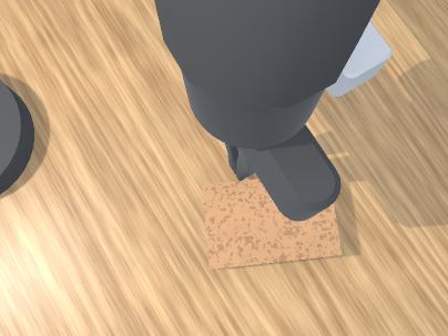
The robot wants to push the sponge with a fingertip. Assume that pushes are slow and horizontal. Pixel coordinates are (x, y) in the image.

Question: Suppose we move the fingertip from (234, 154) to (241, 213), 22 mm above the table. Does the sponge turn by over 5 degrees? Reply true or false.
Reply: true
